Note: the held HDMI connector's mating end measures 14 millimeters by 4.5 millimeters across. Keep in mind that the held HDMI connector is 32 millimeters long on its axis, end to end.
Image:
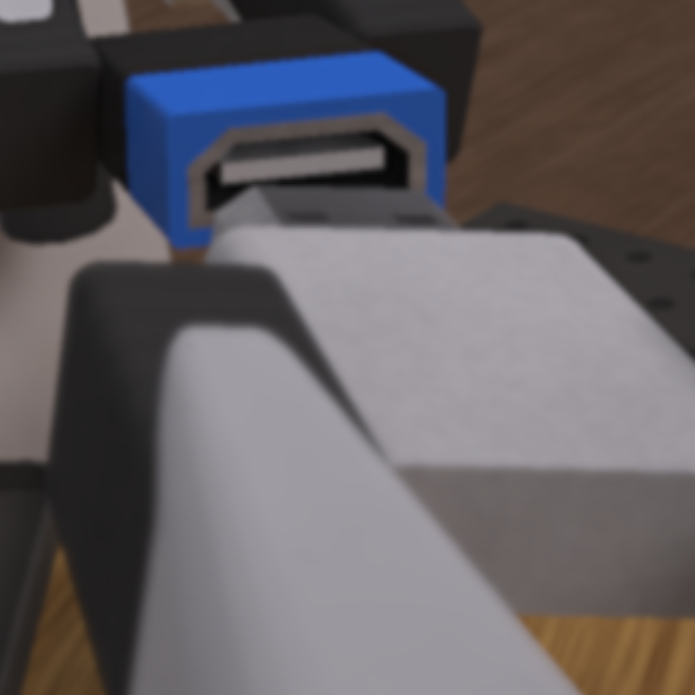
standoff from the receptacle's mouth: 17.2 mm
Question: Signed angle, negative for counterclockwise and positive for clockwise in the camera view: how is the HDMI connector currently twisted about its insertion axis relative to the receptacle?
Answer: 6.5°
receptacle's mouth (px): [306, 169]
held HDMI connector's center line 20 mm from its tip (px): [462, 399]
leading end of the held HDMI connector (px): [331, 220]
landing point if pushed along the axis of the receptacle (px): [233, 136]
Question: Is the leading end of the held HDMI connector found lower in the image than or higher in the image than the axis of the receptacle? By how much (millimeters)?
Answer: 2.4 mm higher
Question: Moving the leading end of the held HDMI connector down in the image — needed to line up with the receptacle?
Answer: yes
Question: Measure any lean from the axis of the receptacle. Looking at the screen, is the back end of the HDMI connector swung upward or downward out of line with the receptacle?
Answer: downward
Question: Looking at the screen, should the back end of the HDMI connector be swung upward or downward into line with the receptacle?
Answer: upward
